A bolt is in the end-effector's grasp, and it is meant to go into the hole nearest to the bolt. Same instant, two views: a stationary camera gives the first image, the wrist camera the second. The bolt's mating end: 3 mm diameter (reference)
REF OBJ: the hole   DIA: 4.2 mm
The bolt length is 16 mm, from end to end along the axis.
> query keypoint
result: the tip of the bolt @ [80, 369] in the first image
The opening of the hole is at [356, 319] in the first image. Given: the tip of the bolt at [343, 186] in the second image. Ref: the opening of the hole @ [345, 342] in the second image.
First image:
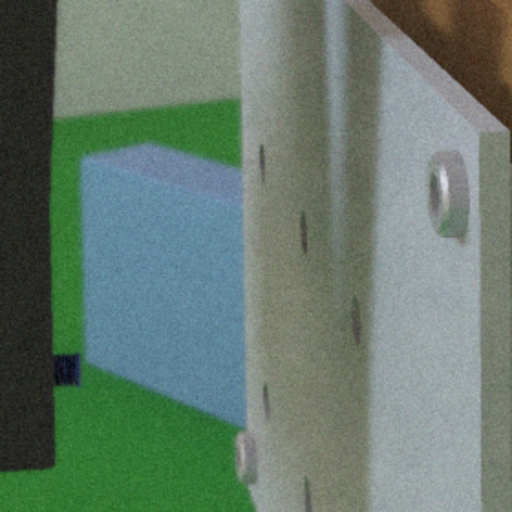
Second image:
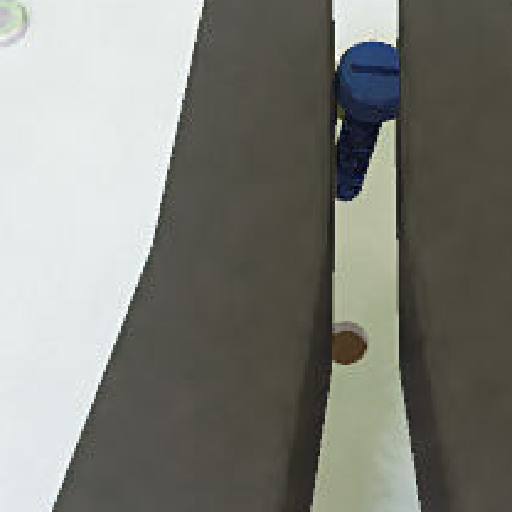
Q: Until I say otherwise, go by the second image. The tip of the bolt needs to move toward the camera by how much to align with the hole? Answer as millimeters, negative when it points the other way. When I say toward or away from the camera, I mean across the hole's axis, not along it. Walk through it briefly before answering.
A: The second image: tip at [343, 186], hole at [345, 342]
The first image: tip at [80, 369], hole at [356, 319]
Let g be the gap along the axis, d the offset away from the second image's camera, and s the offset to the right in the second image
s ≈ 0.2 mm
In the second image it looks 12.1 mm out along the axis: 0.4 g + 0.92 d = 12.1
In the first image it looks 23.1 mm out along the axis: 0.98 g + 0.05 d + 0.17 s = 23.1
Solving: g = 23.4 mm, d = 3.0 mm
So: 3.0

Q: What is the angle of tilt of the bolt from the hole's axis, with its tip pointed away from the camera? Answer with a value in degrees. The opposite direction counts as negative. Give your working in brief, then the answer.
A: Tip at [343, 186]
10 mm back along its center line: [363, 118]
If it were straight, that would be at [341, 118]
The difference has a component of 0.9 px away from the camera
At about 11.32 px/mm, that's 0.9 / 11.32 = 0.1 mm
Its back end leans asin(0.1 / 10) = 1° that way, so its tip points toward the camera
So: -1

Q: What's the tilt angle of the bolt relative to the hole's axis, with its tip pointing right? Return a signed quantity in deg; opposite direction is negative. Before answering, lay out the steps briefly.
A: Tip at [343, 186]
10 mm back along its center line: [363, 118]
If it were straight, that would be at [341, 118]
The difference has a component of 21.7 px right
At about 13.38 px/mm, that's 21.7 / 13.38 = 1.6 mm
Its back end leans asin(1.6 / 10) = 9° that way, so its tip points left
So: -9

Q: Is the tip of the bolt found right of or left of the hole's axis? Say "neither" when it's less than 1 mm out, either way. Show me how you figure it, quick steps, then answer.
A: Tip at [343, 186], hole at [345, 342]
Gap along the axis ≈ 23.2 mm
Pushed straight in, it lands at [346, 311]
Its miss has a component of 1.8 px right
Scale that way ≈ 10.81 px/mm
Offset = 1.8 / 10.81 = 0.2 mm
So: neither
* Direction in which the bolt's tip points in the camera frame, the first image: [1.00, -0.03, -0.06]
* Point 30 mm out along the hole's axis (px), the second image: [341, 176]
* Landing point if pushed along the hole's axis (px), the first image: [356, 354]

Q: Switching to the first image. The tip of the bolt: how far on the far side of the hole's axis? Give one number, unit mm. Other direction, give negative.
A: 1.0

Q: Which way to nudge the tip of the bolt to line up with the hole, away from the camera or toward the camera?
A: Toward
